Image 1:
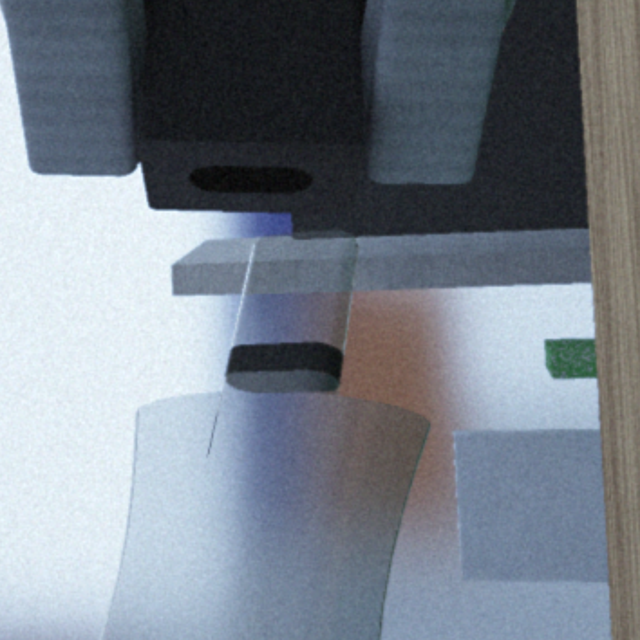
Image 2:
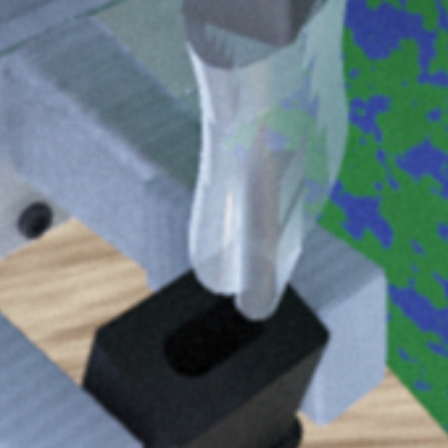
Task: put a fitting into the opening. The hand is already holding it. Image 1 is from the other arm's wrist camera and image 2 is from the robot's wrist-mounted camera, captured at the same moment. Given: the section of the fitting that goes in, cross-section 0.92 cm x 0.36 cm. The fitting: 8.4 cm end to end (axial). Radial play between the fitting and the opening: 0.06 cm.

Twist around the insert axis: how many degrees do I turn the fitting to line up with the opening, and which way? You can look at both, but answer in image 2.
27°, clockwise
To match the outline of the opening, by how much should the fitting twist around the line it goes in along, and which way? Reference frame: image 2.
Clockwise, 27°.
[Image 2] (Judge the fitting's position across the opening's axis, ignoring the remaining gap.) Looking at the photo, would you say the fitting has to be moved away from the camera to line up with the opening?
No
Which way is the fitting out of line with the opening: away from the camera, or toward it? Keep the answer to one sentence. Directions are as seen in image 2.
It is out of line away from the camera.
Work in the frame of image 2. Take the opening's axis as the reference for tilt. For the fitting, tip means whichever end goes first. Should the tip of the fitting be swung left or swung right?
It should be swung left.
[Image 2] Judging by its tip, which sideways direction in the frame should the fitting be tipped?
Left
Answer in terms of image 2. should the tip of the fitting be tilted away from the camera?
no
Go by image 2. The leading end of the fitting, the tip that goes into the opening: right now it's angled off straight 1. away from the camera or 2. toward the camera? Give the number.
1
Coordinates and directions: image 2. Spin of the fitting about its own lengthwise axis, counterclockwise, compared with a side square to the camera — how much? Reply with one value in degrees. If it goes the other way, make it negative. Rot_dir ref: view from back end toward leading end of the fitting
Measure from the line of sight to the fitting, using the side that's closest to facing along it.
-21
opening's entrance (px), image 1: [251, 180]
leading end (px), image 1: [305, 243]
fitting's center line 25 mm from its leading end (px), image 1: [248, 562]
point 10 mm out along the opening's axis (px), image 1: [248, 291]
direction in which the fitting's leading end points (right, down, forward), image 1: [0.18, -0.78, 0.61]
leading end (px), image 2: [268, 275]
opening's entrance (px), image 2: [215, 334]
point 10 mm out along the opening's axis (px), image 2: [238, 270]
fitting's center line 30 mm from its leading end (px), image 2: [275, 52]
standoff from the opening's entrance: 0.57 cm
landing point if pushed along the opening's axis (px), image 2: [255, 310]
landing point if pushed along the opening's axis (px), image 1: [305, 182]
